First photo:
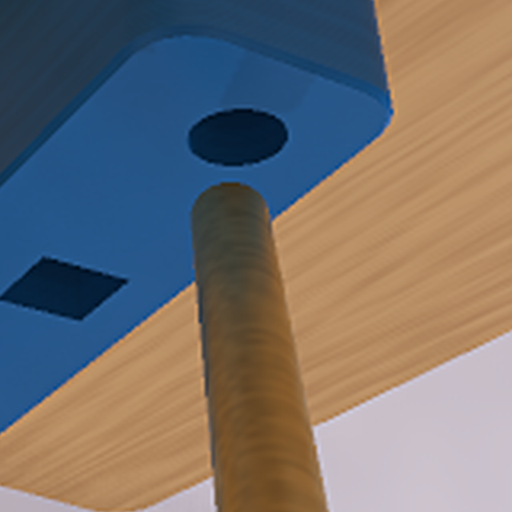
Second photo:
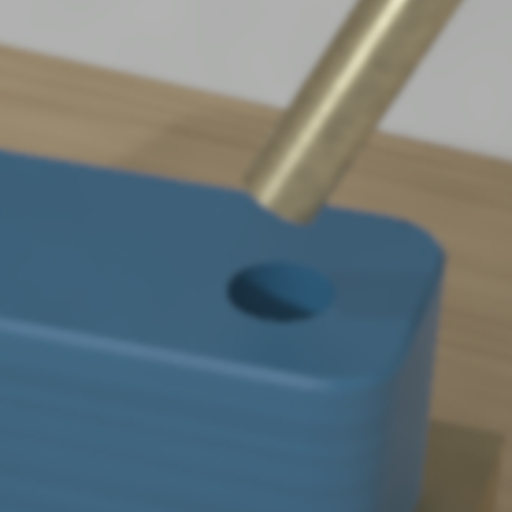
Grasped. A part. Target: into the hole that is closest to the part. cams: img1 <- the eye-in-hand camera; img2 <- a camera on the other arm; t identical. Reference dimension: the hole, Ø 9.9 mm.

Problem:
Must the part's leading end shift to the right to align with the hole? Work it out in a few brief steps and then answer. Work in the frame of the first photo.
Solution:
Tip at (229, 218), hole at (237, 138)
Gap along the axis ≈ 8.8 mm
Pushed straight in, it lands at (223, 140)
Its miss has a component of 14.4 px to the left
Scale that way ≈ 10.22 px/mm
Offset = 14.4 / 10.22 = 1.4 mm
Final answer: Yes

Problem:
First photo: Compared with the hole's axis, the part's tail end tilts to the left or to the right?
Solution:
Right

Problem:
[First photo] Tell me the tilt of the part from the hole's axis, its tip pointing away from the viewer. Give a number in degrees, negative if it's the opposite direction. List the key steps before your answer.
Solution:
If it were straight, the part would be seen about 59° from end-on
It's seen about 27° from end-on
Its tail end leans 59 - 27 = 32° toward the viewer, so its tip points away from the viewer
Final answer: 32

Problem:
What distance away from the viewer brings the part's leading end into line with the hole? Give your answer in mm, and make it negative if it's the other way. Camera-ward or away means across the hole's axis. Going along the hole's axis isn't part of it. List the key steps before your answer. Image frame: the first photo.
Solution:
The first photo: tip at (229, 218), hole at (237, 138)
The second photo: tip at (276, 199), hole at (280, 291)
Let g be the gap along the axis, d the offset away from the first photo's camera, and s the offset to the right in the first photo
s ≈ -1.4 mm
In the first photo it looks 7.4 mm out along the axis: 0.83 g + 0.56 d = 7.4
In the second photo it looks -0.8 mm across the axis (right is positive): -0.92 d + 0.4 s = -0.8
Solving: g = 8.7 mm, d = 0.3 mm
Final answer: -0.3

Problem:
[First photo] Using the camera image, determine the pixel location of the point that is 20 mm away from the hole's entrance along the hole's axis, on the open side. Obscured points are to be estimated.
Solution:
(254, 325)

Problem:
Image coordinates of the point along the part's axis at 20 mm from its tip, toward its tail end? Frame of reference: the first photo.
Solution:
(245, 330)

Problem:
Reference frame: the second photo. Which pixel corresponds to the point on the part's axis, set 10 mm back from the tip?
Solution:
(340, 104)

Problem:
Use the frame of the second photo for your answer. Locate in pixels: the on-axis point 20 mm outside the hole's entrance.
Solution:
(291, 90)

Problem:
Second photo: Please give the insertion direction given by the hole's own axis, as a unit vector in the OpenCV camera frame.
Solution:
[0.01, 0.76, 0.65]

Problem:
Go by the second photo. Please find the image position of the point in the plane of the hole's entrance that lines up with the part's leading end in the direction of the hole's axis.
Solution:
(272, 284)
